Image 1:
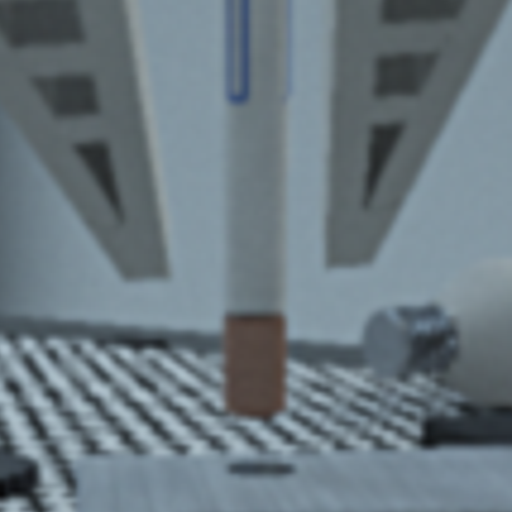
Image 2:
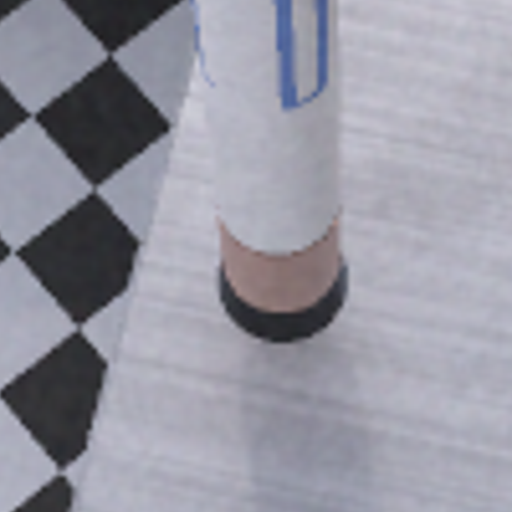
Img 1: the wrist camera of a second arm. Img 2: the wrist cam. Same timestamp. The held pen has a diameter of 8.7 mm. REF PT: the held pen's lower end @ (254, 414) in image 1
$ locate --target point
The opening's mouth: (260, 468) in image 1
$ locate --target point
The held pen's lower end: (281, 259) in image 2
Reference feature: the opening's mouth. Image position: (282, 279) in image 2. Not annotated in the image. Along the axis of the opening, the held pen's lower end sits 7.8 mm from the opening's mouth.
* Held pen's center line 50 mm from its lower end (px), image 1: (255, 34)
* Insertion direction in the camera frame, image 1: [-0.01, 0.97, 0.23]
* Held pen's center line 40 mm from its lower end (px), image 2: (269, 56)
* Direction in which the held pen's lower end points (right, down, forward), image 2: [0.03, 0.40, 0.92]
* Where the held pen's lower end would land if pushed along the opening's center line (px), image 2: (283, 292)
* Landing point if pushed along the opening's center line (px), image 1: (254, 469)
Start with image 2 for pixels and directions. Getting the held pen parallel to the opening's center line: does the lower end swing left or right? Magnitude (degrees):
0 degrees
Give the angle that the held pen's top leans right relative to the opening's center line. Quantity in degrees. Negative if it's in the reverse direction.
0
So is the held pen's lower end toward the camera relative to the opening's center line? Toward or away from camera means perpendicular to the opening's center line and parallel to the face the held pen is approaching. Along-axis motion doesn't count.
Yes
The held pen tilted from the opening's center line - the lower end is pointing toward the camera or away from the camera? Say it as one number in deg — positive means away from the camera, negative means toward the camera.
0
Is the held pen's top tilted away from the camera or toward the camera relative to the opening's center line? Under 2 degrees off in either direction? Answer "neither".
neither
